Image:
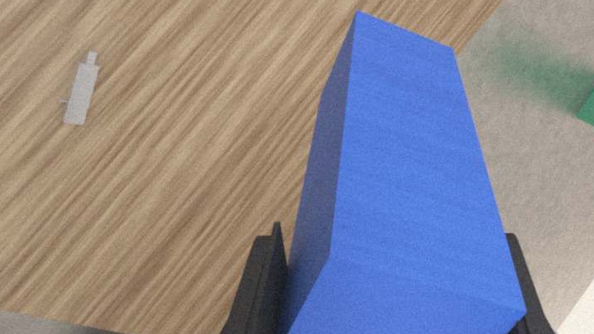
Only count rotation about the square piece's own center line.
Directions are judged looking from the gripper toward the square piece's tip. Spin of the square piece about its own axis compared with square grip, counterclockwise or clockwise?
clockwise
